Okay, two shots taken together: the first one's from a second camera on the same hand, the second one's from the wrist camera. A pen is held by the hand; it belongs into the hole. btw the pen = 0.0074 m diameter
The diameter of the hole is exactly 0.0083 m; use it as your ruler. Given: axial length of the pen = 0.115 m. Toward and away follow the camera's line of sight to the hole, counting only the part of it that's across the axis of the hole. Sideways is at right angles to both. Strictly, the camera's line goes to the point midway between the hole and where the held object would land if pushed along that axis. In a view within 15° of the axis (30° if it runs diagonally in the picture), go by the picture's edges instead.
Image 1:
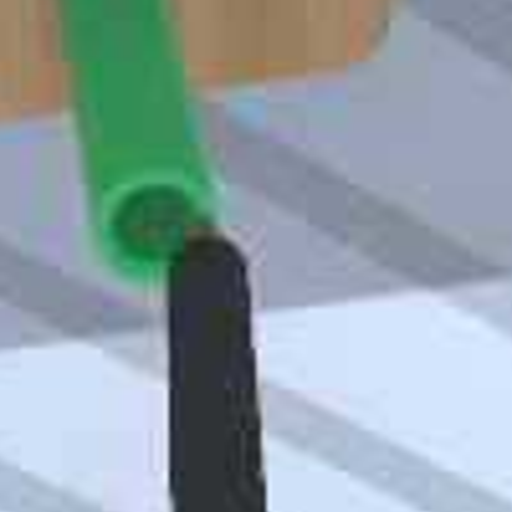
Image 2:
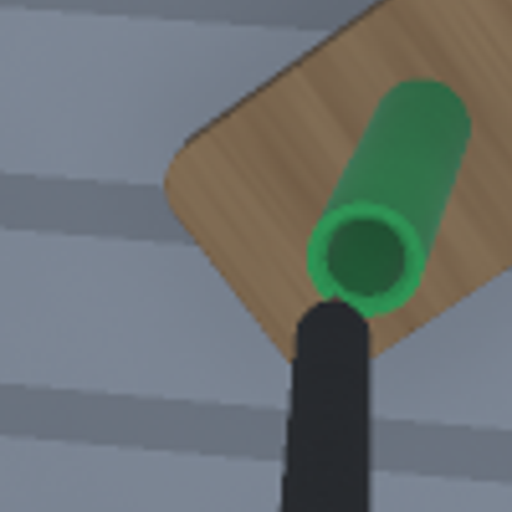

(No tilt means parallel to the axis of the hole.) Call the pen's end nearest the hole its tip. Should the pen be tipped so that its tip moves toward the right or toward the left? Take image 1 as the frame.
Its tip should move toward the left.
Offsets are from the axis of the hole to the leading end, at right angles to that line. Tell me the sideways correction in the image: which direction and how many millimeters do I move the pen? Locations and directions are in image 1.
Left, 5 mm
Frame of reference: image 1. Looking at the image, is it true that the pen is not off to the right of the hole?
No
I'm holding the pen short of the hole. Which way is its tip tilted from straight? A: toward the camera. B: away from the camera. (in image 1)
B
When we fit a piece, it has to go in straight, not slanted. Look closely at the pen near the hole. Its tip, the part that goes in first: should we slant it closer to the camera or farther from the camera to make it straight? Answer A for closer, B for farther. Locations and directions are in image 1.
A
